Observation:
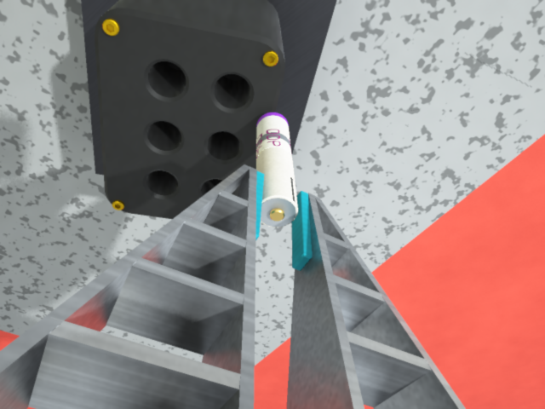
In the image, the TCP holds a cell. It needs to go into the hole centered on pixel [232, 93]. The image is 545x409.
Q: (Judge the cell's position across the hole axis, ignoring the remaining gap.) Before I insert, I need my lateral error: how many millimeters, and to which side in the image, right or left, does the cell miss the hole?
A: 13.4 mm, right
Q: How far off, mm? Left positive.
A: -13.4 mm
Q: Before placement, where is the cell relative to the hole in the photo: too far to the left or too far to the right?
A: It's too far to the right.
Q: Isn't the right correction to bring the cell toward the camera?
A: Yes
